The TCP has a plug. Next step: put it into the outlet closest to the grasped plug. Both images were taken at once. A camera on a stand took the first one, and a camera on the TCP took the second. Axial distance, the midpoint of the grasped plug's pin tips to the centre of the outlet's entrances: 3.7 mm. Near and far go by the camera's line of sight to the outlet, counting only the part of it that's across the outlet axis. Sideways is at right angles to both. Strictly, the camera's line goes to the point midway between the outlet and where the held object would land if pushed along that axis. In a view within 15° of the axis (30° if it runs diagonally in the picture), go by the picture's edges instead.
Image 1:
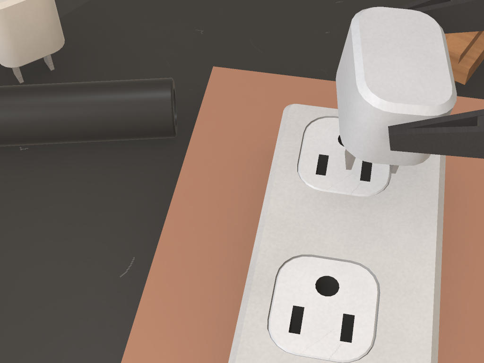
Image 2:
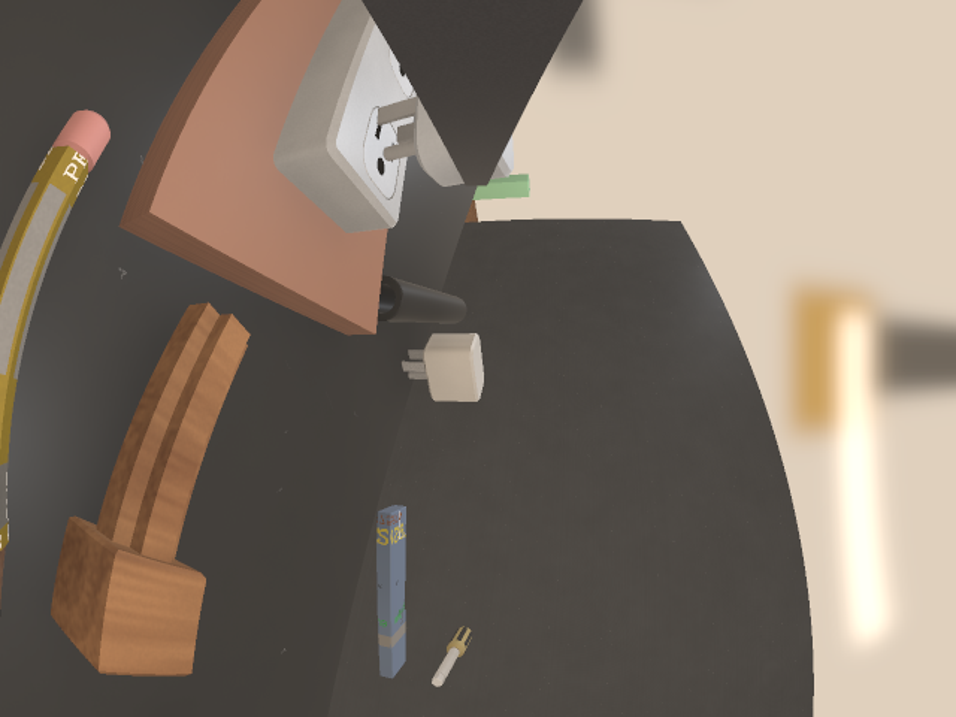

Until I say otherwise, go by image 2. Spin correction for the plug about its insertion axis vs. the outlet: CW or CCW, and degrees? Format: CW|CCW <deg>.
CW 10

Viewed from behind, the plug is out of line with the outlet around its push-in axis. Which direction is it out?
Counterclockwise

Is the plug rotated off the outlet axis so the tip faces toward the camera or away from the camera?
away

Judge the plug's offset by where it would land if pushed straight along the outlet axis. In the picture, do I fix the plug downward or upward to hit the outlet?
Fix it downward in the picture.

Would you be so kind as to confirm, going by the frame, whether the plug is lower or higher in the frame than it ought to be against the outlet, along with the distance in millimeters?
Higher, 4 mm

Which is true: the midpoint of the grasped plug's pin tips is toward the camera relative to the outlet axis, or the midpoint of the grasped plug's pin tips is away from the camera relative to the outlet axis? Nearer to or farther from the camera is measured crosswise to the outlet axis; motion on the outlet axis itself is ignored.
toward

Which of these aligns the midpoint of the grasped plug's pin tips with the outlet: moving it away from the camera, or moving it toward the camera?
away

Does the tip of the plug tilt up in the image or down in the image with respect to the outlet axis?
down
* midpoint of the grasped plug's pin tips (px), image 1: (368, 149)
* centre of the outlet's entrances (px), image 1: (346, 154)
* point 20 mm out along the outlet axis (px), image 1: (352, 106)
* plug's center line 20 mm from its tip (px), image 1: (385, 102)
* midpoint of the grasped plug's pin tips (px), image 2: (387, 139)
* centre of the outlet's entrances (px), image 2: (383, 152)
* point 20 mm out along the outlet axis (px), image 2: (441, 143)
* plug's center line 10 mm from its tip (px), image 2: (415, 131)
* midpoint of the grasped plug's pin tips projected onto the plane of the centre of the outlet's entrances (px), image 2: (376, 141)
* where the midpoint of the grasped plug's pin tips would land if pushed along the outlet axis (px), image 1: (366, 157)
